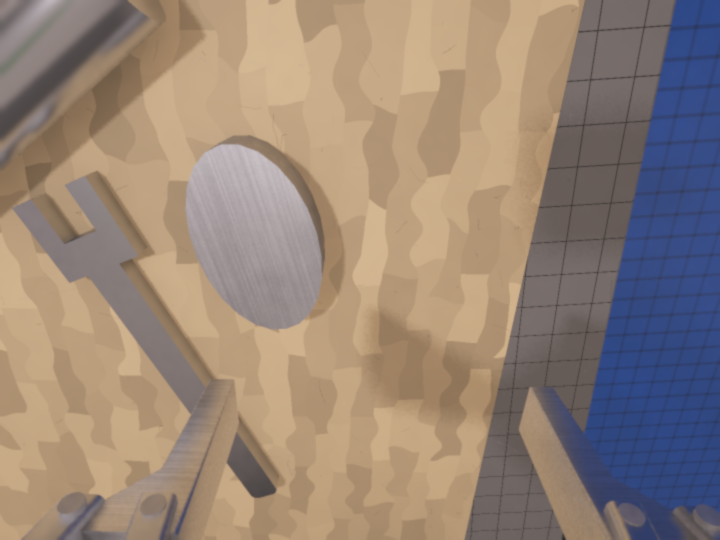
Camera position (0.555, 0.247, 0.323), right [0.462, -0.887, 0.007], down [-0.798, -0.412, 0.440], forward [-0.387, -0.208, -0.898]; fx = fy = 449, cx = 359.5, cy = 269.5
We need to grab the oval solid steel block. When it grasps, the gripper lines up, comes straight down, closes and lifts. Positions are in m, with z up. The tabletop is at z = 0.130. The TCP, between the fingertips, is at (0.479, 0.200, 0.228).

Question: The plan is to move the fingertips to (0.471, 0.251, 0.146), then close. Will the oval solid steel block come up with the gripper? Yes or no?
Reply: Yes
